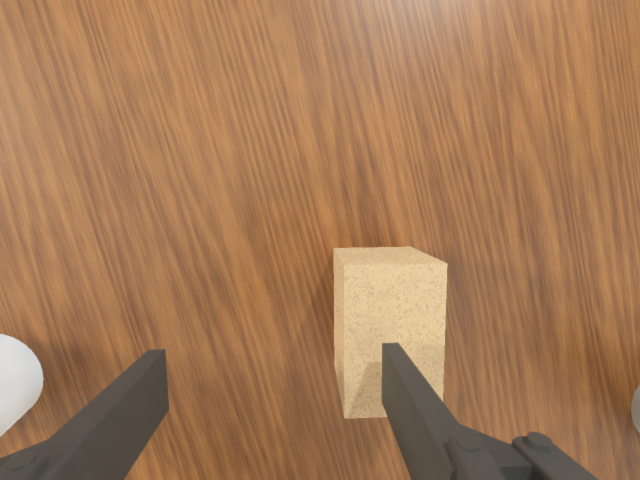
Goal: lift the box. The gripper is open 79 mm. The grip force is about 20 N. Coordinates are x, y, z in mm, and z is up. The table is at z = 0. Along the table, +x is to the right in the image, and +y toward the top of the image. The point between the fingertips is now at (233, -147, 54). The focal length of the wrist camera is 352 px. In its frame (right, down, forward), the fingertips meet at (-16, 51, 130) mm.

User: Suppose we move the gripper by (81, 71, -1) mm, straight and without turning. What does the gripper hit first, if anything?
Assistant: Nothing
